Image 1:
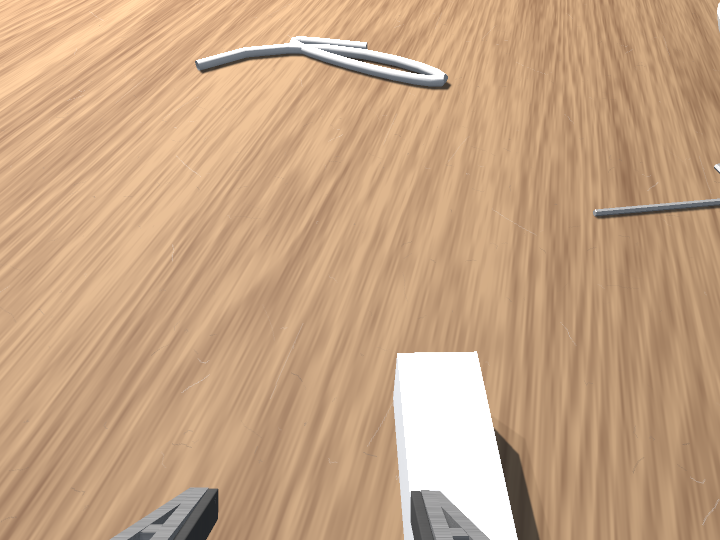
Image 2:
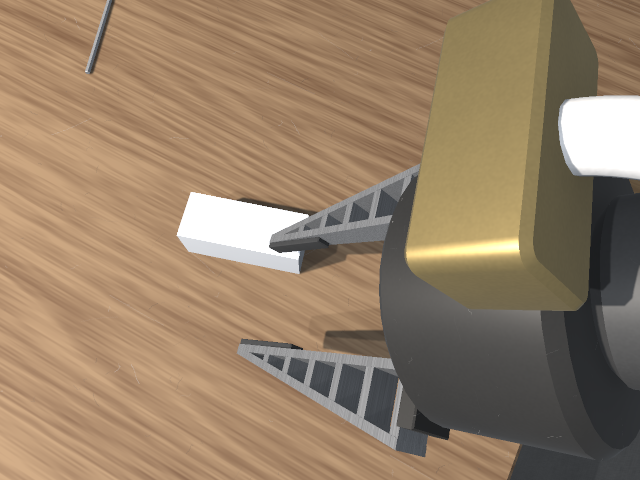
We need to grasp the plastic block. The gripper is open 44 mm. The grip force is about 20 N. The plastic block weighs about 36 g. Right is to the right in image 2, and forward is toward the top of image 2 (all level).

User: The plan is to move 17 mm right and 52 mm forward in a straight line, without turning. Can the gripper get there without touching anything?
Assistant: Yes.
